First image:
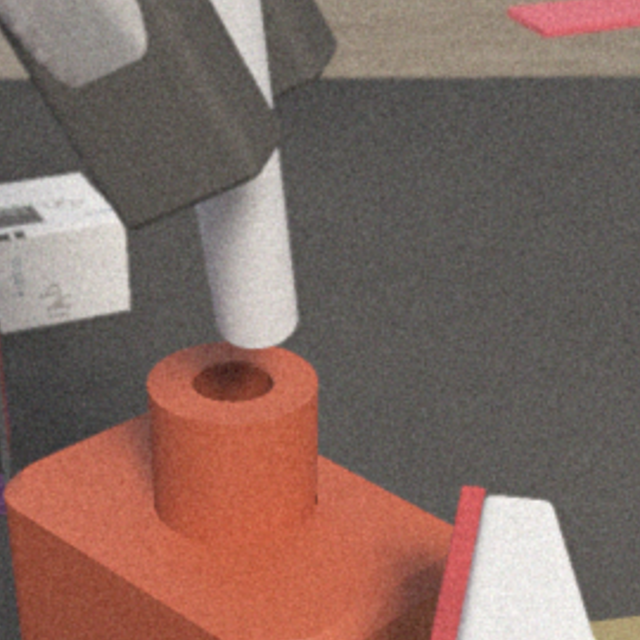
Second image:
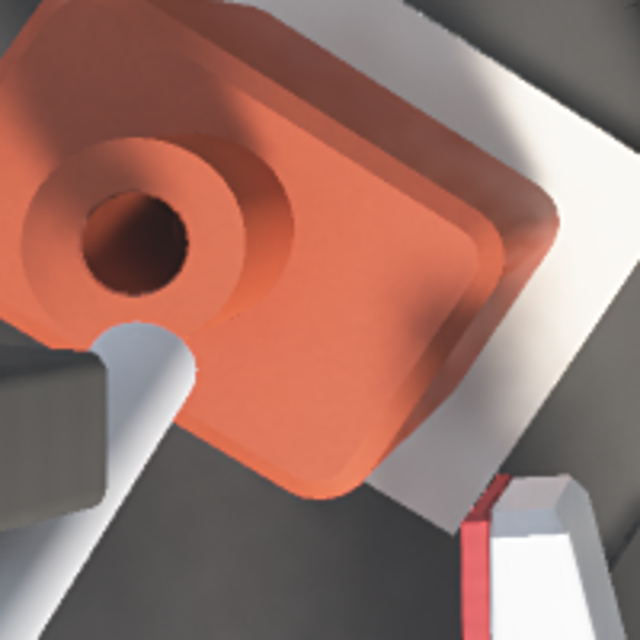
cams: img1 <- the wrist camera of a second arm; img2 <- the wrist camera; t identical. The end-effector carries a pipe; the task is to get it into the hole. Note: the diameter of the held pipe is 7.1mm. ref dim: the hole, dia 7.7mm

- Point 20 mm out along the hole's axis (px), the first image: (227, 187)
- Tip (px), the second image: (142, 367)

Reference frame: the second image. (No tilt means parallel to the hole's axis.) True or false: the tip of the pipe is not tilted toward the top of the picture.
False

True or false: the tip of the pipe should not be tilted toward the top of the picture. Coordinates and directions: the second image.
True
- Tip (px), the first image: (257, 318)
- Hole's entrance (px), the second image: (133, 243)
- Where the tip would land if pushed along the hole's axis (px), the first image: (259, 426)
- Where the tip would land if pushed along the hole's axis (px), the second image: (194, 344)

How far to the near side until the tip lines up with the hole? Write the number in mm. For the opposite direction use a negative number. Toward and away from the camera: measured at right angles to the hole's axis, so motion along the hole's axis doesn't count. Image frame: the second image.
-1.7

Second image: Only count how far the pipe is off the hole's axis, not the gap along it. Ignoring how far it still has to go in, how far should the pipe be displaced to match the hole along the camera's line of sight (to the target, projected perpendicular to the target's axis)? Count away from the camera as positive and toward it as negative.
+1.7 mm

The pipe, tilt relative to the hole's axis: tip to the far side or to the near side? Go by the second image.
Near side

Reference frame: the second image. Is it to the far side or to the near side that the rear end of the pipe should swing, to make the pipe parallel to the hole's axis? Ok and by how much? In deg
7 degrees to the near side
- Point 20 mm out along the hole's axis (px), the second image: (21, 270)
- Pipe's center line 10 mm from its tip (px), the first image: (245, 237)
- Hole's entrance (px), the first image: (233, 381)
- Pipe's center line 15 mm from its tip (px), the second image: (59, 487)
